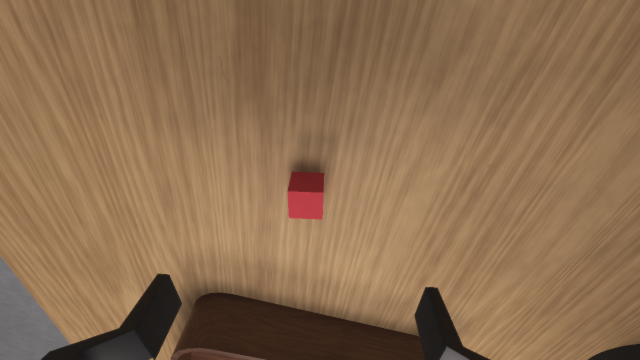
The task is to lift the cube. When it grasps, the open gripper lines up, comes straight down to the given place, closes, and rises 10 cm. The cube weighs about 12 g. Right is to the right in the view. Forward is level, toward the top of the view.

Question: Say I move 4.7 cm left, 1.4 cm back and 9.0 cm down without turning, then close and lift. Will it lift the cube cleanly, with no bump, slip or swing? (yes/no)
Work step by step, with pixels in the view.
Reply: Open fingertips: (174, 188) and (317, 194)
Their height above the table: 1.0 cm
Way in: a finger hits the cube at (318, 195).
Answer: no

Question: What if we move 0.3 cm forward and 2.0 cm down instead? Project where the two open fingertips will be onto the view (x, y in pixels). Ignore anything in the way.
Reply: (193, 249) and (410, 259)

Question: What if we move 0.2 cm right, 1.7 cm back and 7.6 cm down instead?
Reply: (237, 206) and (389, 212)

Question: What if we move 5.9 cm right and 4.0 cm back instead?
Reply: (313, 341) and (522, 352)

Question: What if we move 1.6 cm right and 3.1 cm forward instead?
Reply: (194, 239) and (481, 253)
